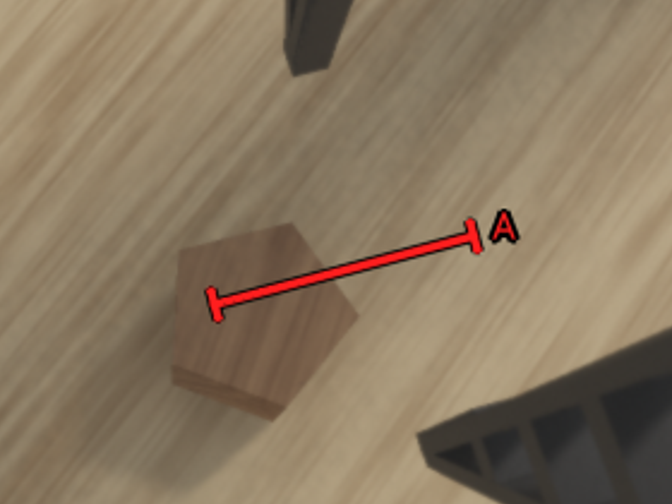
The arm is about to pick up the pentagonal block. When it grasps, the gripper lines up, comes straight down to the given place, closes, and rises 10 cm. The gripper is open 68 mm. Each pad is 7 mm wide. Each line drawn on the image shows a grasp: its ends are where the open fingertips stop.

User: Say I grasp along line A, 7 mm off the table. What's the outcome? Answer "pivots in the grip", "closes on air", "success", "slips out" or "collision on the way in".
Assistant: collision on the way in
